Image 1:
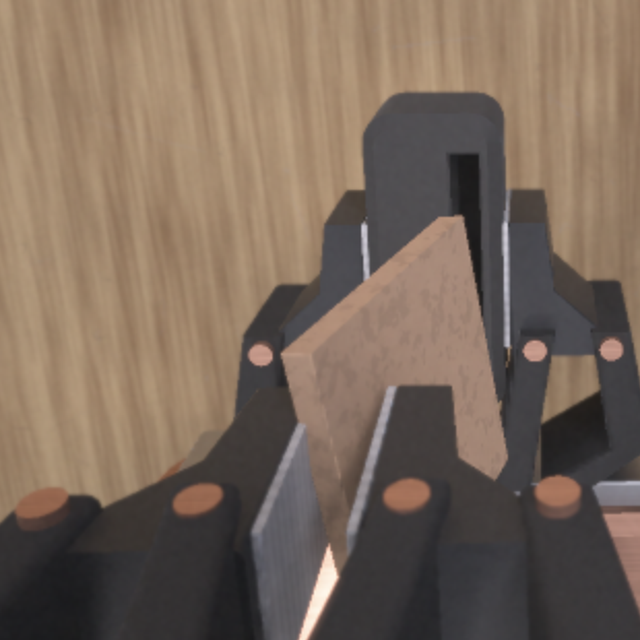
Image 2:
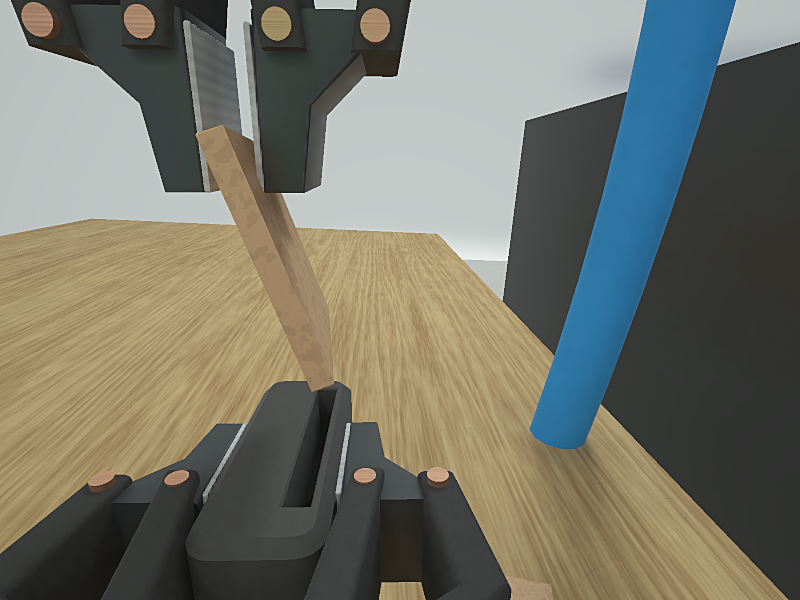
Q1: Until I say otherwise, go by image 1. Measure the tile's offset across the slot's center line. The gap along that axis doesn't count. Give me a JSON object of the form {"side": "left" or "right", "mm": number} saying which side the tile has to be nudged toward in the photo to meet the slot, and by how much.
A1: {"side": "left", "mm": 3.5}
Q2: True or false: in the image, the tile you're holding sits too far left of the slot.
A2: False
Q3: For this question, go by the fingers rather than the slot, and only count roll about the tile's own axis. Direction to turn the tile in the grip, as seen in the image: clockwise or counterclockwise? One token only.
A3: clockwise
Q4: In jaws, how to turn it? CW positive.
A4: +9°
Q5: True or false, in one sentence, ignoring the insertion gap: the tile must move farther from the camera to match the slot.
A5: False, it must not move farther from the camera.
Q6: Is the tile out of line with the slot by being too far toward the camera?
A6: No
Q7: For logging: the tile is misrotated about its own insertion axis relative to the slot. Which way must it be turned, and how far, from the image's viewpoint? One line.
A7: clockwise 9 degrees
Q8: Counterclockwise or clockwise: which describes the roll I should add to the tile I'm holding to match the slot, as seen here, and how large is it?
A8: Clockwise, 9°.
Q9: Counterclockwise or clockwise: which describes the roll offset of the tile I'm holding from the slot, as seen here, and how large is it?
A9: Counterclockwise, 9°.
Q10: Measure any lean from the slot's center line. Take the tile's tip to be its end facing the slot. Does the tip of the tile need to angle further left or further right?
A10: Further left
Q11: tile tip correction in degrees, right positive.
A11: -18
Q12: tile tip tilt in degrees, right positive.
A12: 18
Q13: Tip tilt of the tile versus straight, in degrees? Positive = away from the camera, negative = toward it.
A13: -5°
